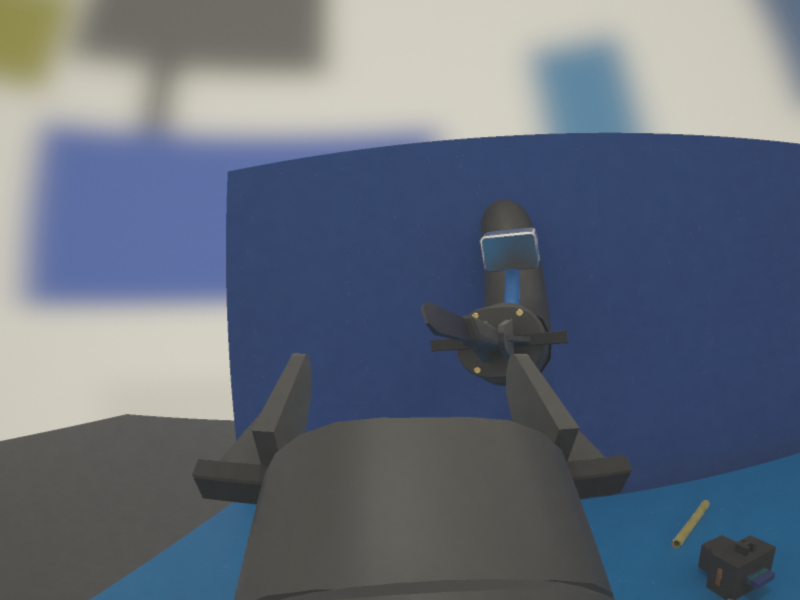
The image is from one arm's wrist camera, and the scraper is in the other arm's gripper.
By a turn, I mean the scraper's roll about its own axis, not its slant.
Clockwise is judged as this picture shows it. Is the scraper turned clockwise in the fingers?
No
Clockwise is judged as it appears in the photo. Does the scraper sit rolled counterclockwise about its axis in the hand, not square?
Yes
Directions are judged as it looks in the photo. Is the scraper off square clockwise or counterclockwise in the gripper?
Counterclockwise
